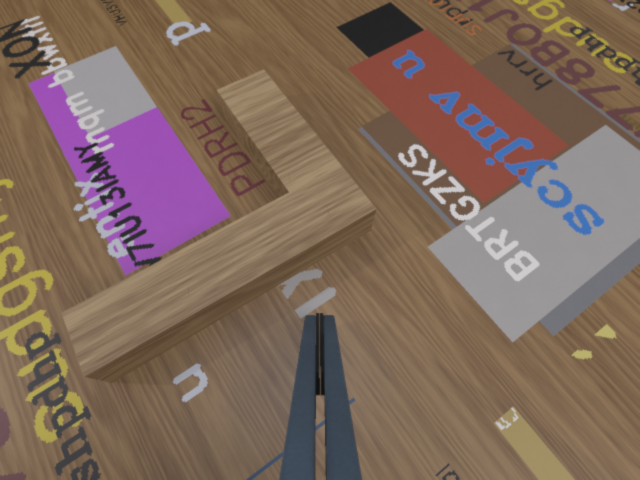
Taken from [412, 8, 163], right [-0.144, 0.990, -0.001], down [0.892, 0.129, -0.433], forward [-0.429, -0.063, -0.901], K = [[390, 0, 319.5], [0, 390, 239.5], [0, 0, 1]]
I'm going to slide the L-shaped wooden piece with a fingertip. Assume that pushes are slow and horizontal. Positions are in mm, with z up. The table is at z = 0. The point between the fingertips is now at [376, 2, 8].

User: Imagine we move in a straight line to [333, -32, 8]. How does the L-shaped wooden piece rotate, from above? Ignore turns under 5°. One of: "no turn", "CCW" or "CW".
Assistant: no turn

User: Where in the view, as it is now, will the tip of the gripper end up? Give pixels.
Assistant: [258, 220]

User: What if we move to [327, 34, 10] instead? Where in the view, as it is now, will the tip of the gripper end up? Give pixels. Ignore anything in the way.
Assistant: [407, 224]

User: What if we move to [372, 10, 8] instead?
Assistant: [340, 318]

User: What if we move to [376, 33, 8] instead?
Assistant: [397, 335]
